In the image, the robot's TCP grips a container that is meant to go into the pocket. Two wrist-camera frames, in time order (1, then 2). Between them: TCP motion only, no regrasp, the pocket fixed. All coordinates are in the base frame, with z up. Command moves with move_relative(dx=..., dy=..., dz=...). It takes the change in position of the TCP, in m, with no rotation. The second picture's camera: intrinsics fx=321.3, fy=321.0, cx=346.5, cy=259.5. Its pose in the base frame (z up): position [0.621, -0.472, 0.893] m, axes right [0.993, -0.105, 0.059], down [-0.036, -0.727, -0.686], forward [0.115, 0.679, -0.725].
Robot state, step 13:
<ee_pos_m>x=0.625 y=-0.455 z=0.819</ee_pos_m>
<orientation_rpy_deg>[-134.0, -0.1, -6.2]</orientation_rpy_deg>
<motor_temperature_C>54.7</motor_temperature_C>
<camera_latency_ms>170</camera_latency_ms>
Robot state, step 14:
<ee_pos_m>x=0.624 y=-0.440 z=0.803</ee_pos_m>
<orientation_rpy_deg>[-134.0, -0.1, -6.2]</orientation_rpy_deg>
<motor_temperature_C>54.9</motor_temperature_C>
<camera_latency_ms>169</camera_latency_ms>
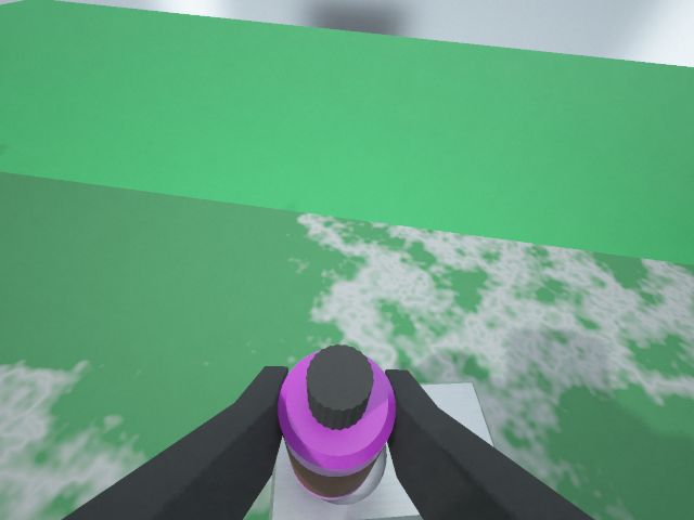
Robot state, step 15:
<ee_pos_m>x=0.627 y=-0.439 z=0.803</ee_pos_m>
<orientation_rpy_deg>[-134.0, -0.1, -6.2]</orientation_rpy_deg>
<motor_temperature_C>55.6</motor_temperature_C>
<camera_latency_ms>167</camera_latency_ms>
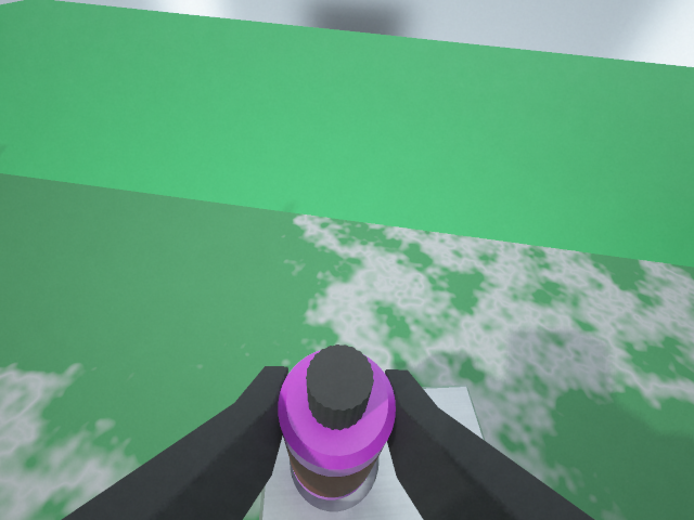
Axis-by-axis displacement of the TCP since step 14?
x=0.003 y=0.001 z=0.000
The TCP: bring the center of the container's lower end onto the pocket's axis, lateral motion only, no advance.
move_relative(dx=0.001, dy=0.000, dz=0.000)
